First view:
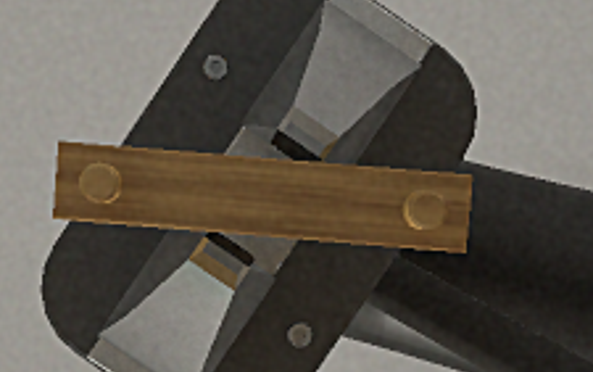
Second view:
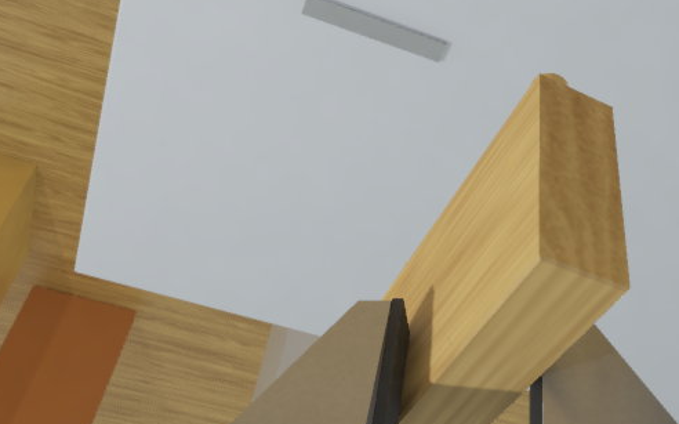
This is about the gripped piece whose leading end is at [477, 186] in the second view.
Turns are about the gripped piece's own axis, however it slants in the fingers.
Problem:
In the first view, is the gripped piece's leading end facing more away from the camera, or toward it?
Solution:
Toward
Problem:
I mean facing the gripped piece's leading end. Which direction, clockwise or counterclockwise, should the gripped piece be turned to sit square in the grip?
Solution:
Clockwise
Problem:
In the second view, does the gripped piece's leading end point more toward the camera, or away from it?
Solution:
Away
